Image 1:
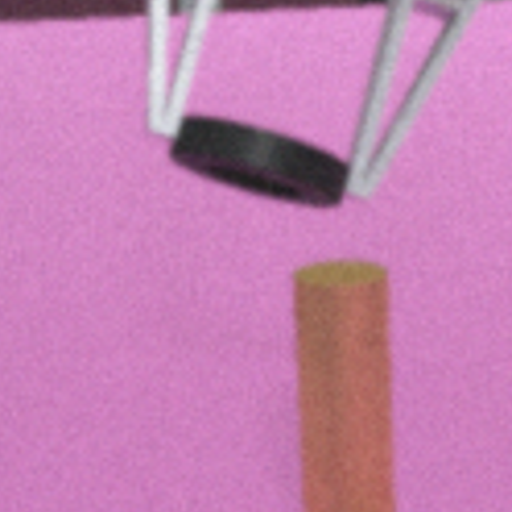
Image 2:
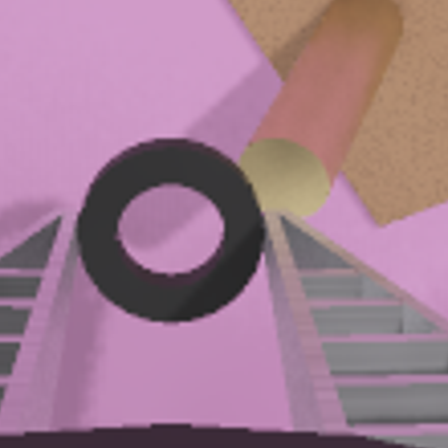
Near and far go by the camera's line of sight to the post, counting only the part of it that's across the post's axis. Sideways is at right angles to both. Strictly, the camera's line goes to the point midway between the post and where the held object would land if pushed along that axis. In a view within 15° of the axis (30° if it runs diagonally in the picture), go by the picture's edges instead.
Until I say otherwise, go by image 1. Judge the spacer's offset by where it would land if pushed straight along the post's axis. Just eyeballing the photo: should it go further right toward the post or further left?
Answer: It should go further right.

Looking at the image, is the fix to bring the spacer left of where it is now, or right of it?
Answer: The fix is to bring it right.

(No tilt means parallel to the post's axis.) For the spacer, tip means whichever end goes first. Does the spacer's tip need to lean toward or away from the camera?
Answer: It needs to lean away from the camera.

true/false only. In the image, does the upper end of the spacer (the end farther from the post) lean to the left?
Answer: false

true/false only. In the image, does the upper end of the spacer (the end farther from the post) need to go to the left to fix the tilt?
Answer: true

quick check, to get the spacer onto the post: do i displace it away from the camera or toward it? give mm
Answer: away from the camera, 2.1 mm
